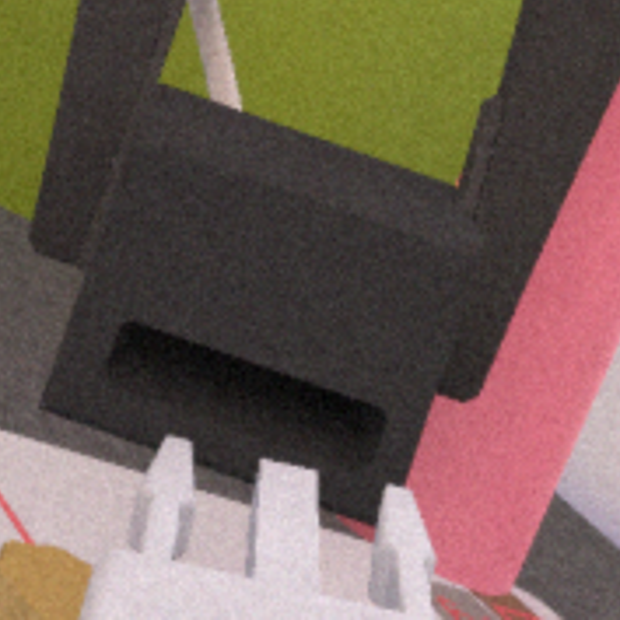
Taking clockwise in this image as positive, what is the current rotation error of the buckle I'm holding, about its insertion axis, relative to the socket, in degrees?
-7°
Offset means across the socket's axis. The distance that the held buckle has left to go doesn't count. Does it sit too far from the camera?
Yes.
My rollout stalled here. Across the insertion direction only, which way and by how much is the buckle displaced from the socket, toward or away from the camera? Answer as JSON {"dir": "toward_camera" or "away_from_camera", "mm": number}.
{"dir": "away_from_camera", "mm": 7.6}
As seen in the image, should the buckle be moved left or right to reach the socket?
Left
